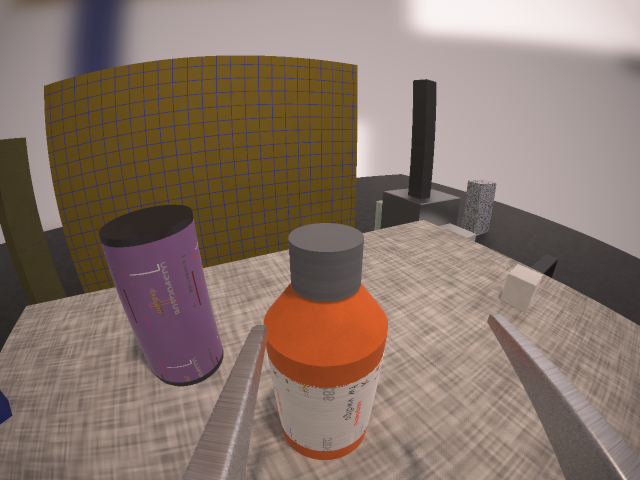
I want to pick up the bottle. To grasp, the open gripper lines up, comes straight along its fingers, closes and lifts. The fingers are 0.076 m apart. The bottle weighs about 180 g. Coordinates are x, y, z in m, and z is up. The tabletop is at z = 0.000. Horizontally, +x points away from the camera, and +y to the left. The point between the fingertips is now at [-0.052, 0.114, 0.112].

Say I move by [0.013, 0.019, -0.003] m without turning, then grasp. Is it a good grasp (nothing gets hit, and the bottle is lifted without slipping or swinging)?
No.
